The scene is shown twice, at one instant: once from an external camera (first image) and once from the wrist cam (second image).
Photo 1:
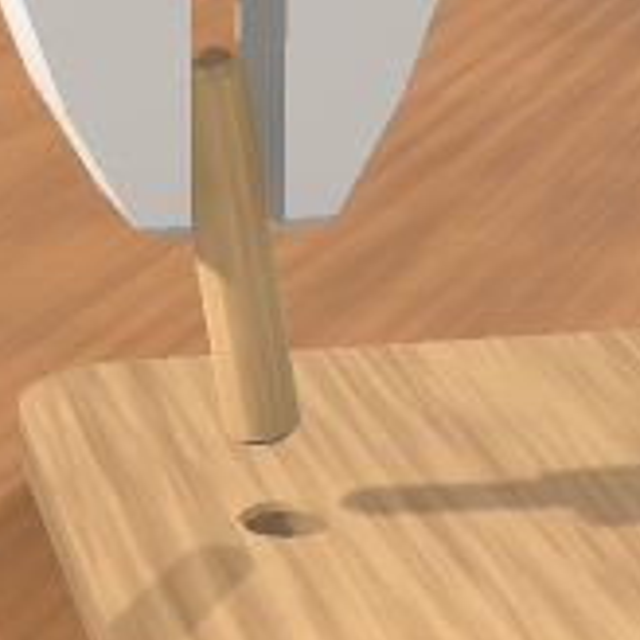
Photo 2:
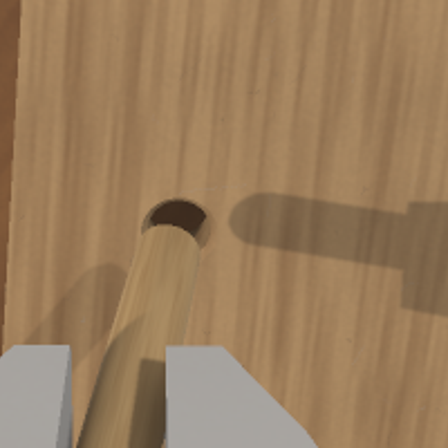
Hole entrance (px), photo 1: (286, 518)
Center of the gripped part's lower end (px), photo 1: (264, 432)
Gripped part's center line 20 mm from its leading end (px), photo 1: (233, 246)
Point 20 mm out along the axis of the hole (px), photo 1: (286, 325)
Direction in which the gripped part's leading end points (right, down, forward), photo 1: [0.07, 0.83, 0.55]
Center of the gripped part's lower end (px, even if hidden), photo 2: (169, 246)
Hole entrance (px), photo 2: (179, 232)
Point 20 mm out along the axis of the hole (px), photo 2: (183, 337)
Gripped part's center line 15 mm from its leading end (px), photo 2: (146, 338)
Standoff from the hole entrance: 8 mm
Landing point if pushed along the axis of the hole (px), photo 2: (169, 210)
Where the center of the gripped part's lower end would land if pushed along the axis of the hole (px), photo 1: (264, 508)
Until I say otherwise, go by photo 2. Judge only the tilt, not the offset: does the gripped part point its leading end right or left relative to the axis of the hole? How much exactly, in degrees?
10 deg right
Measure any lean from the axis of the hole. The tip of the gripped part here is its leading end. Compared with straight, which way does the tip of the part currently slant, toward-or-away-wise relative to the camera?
Toward the camera
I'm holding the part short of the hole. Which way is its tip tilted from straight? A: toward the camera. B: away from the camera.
A
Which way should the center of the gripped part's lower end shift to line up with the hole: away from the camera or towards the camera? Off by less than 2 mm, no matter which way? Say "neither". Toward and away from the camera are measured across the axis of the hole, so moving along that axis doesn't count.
Away
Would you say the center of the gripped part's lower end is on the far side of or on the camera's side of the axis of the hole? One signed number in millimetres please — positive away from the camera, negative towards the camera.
-3
